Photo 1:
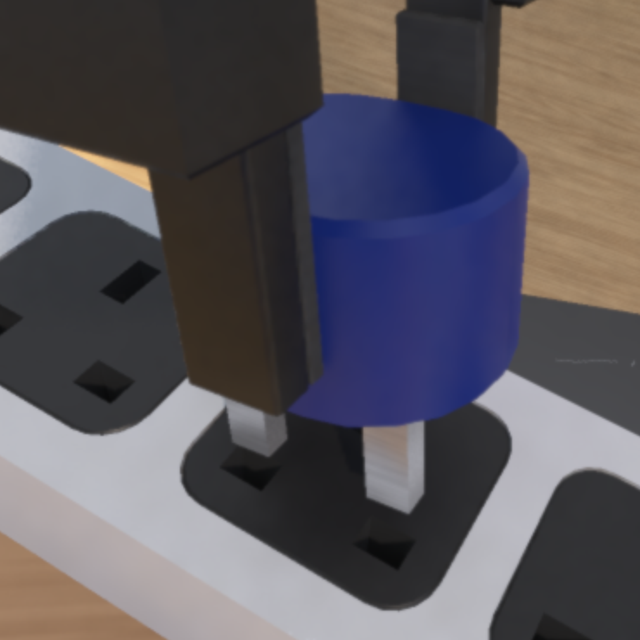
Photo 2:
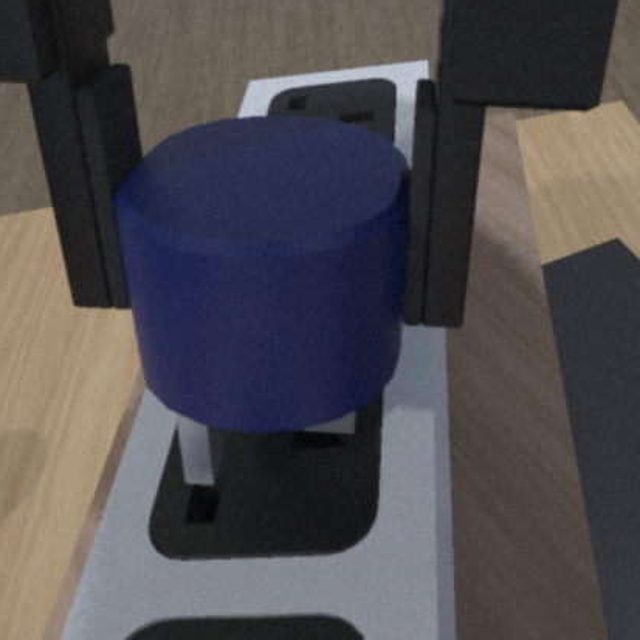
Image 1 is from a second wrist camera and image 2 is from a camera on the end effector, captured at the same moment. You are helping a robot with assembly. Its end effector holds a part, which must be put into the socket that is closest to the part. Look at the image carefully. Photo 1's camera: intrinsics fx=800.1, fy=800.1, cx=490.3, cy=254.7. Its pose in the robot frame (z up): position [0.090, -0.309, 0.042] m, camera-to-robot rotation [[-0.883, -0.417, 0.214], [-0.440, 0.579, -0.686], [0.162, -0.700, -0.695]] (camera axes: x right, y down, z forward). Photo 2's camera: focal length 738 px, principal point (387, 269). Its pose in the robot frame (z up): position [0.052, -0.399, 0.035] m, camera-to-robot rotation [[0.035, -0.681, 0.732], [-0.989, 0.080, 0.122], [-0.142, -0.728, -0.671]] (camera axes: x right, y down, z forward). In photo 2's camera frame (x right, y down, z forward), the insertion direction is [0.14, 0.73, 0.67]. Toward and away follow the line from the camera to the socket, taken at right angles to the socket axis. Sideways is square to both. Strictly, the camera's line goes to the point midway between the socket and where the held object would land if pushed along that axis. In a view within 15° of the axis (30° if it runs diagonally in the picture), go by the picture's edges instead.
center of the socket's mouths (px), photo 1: (354, 451)
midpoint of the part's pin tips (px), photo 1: (363, 426)
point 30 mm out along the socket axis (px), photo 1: (365, 320)
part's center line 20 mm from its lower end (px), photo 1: (357, 313)
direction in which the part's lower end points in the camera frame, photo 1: [-0.04, 0.86, 0.51]
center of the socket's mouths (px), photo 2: (274, 437)
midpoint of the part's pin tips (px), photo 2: (282, 422)
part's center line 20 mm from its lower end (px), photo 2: (277, 319)
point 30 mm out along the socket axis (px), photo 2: (220, 310)
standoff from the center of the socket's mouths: 4 mm
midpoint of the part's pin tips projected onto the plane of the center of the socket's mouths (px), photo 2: (288, 436)
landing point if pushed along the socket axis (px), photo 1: (362, 440)
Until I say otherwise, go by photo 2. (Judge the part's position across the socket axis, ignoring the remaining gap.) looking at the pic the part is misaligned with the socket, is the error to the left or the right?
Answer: to the right
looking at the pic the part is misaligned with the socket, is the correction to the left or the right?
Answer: to the left
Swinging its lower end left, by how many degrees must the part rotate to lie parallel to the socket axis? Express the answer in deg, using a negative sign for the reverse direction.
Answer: -14.3
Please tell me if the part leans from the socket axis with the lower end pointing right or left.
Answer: left
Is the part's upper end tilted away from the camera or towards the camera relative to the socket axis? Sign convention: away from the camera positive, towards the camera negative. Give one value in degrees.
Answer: 7.1
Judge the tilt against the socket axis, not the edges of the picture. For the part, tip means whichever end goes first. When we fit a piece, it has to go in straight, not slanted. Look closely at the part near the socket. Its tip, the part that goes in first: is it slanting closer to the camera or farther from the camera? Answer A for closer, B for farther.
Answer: A
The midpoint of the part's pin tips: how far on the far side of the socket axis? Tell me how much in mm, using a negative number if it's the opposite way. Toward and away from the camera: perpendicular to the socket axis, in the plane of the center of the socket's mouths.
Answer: -1
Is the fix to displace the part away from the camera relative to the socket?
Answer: Yes
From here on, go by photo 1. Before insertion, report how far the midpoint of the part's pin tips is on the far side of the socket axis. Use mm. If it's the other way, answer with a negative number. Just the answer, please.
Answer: 2
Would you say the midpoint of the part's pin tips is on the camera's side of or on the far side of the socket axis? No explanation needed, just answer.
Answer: far side
